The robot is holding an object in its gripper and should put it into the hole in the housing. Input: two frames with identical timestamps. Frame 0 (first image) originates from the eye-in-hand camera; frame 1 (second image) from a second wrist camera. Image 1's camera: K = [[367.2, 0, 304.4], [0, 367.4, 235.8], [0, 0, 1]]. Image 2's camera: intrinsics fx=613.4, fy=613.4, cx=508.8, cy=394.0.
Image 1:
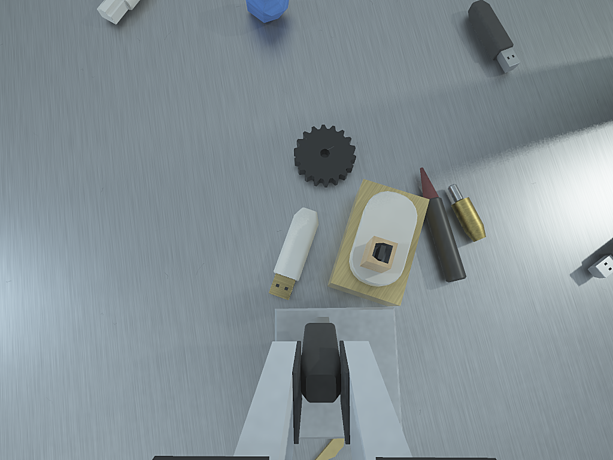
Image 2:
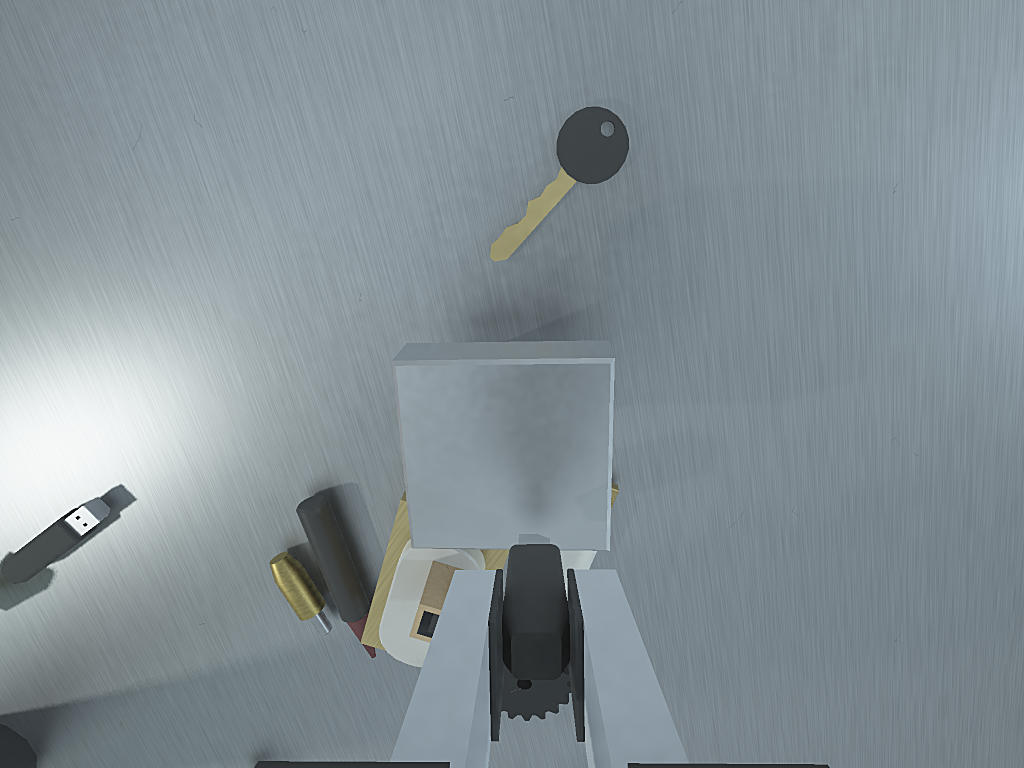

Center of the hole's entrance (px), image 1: (382, 252)
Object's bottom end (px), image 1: (319, 326)
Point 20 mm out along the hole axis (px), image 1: (393, 244)
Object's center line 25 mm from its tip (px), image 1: (320, 350)
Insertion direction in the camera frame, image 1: [0.00, 0.20, 0.98]
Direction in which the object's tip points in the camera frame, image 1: [0.04, -0.08, 1.00]
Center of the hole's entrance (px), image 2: (433, 626)
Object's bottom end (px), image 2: (534, 549)
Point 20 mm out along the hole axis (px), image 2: (418, 683)
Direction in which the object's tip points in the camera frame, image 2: [0.04, -0.08, 1.00]
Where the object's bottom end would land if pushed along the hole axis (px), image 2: (535, 529)
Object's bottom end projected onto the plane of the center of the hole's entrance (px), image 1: (319, 325)
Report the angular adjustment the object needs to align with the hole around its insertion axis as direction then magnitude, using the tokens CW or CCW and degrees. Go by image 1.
CW 19.1
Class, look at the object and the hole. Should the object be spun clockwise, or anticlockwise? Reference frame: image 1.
clockwise
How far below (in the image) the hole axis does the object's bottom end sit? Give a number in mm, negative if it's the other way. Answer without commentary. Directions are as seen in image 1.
31
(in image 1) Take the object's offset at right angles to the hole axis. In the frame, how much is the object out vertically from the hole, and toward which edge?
31 mm, toward the bottom edge
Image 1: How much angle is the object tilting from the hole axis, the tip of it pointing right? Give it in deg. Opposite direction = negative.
2.2
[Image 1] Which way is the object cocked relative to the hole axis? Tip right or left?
Right
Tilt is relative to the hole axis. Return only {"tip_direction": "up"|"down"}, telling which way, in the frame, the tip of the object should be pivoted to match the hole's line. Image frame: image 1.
{"tip_direction": "down"}
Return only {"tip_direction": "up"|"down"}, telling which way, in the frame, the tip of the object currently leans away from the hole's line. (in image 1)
{"tip_direction": "up"}
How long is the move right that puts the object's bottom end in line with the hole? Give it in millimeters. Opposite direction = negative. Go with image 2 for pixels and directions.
-22
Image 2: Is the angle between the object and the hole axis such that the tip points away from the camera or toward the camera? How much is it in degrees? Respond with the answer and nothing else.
16.0° away
